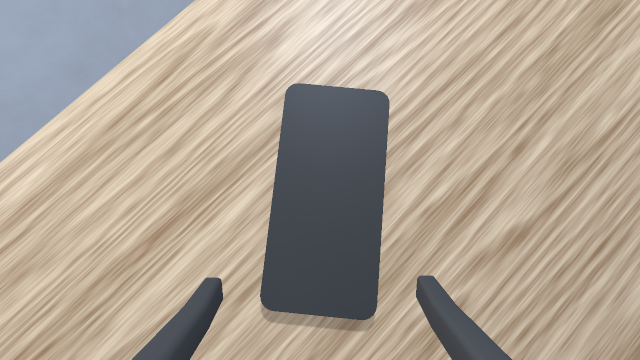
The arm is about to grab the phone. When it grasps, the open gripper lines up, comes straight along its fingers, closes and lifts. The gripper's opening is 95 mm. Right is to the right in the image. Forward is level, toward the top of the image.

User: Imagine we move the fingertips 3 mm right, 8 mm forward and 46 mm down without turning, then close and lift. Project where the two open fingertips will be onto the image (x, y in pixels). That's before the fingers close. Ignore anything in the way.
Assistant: [248, 263] and [398, 262]

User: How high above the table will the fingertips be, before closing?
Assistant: 8 mm

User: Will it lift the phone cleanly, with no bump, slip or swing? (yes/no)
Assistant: yes

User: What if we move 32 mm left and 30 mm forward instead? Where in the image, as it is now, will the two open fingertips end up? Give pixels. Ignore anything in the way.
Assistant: [163, 226] and [350, 224]

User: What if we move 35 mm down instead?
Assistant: [239, 280] and [398, 278]
